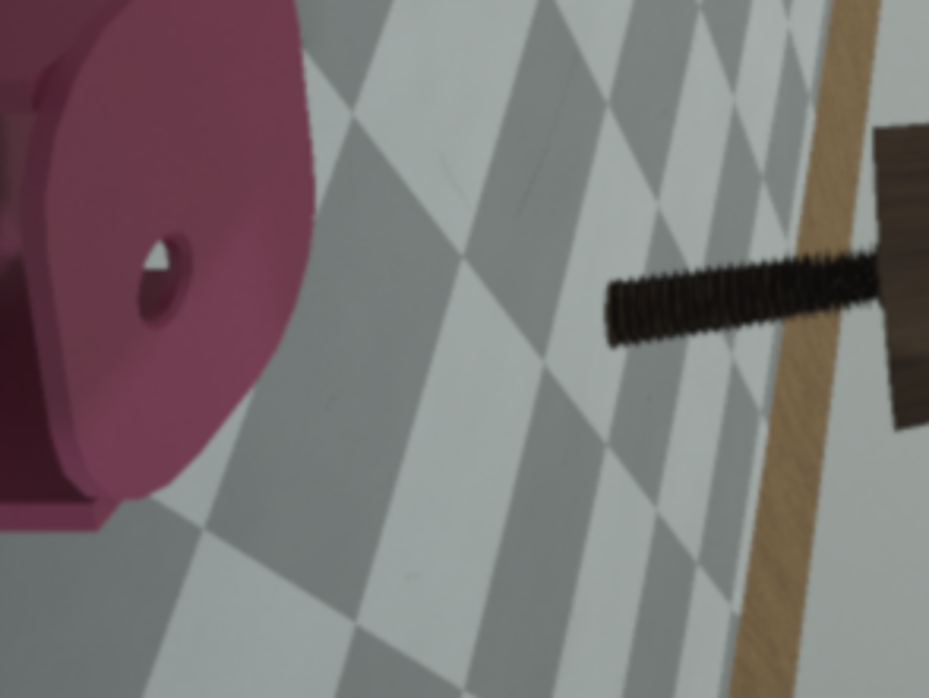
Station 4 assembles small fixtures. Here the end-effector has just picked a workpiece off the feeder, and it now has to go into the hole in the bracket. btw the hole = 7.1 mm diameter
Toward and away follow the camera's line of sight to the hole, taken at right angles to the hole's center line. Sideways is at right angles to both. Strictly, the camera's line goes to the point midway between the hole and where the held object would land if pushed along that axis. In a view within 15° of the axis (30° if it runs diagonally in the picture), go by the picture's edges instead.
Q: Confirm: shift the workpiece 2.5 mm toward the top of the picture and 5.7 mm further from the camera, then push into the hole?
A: No. Tilt the workpiece's back end 8 deg toward the bottom of the picture and 6 deg nearer to the camera, pivoting on its leading end. Then make that move, and slide it straight in.

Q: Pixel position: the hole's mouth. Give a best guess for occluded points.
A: (166, 280)

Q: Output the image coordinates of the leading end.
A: (609, 314)

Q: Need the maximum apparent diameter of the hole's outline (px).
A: 86 px

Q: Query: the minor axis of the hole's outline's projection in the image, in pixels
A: 41 px

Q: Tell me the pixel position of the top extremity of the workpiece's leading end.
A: (609, 279)

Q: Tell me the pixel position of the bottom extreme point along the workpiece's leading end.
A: (610, 350)

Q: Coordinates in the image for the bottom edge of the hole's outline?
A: (156, 322)

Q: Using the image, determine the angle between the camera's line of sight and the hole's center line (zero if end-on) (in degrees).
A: 61 deg

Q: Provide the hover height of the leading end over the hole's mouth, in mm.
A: 42.4 mm

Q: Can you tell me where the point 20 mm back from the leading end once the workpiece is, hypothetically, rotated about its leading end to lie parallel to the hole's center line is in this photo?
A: (837, 316)

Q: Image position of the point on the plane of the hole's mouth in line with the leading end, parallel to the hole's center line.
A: (123, 310)

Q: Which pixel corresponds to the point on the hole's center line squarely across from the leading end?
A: (631, 284)
